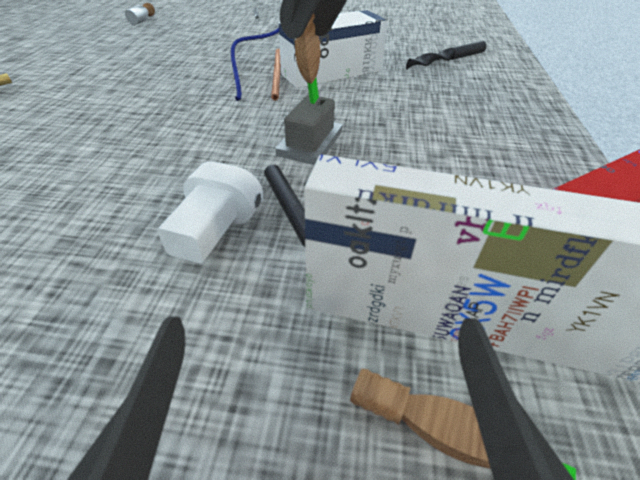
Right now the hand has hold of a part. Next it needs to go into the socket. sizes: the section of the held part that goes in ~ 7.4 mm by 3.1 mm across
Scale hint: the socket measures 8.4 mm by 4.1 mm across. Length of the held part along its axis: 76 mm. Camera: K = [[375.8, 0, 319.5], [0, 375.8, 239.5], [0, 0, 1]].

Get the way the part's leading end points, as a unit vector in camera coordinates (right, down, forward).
[0.09, 0.46, 0.88]
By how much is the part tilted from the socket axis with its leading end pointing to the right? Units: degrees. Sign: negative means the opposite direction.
6
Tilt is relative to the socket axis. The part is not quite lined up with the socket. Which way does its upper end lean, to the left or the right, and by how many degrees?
To the left, 6°
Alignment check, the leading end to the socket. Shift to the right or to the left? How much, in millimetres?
4.5 mm right
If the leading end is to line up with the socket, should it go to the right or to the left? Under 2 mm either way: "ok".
right
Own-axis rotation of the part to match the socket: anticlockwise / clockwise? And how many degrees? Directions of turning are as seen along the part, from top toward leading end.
Unclear from this view: probably between 1 degree clockwise and 43 degrees anticlockwise. I'd look again from closer, or from another side.
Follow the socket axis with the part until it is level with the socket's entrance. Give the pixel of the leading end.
(314, 102)
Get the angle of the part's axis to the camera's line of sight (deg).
48
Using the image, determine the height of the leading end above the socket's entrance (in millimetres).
1.5
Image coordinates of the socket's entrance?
(321, 102)
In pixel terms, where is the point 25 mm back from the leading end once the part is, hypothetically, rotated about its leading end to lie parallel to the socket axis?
(314, 62)
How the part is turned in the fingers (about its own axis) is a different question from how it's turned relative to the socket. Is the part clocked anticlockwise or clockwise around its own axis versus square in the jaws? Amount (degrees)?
Can't tell exactly from this view: probably between 2 degrees clockwise and 42 degrees anticlockwise. I'd look again from closer, or from another side.
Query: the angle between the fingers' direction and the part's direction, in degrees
30
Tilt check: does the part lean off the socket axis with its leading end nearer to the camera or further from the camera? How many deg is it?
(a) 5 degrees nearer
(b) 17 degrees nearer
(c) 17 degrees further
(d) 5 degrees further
c
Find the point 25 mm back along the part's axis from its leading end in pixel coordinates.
(310, 69)
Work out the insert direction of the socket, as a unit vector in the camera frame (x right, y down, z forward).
[-0.02, 0.70, 0.71]
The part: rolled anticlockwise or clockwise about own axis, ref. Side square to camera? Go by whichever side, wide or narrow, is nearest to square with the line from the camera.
clockwise
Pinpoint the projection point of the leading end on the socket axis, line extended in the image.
(321, 100)
